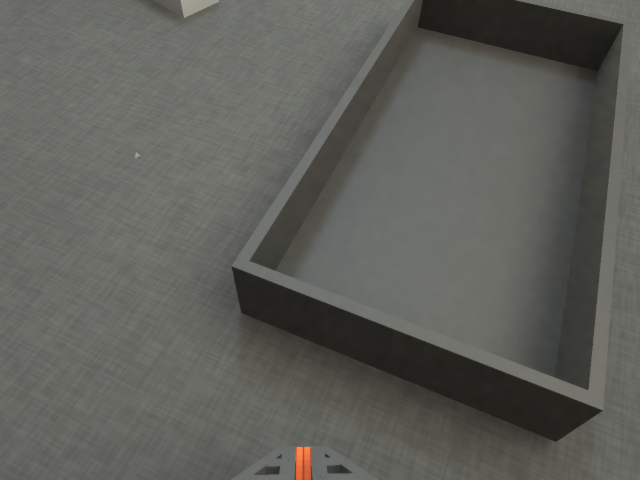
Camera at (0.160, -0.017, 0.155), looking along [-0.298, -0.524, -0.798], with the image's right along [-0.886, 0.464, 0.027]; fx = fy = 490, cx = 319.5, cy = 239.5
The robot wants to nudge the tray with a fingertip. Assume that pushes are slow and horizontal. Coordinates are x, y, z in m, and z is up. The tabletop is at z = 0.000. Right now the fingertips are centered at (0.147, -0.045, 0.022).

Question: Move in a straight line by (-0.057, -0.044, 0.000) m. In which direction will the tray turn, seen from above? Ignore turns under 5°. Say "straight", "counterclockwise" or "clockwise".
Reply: straight
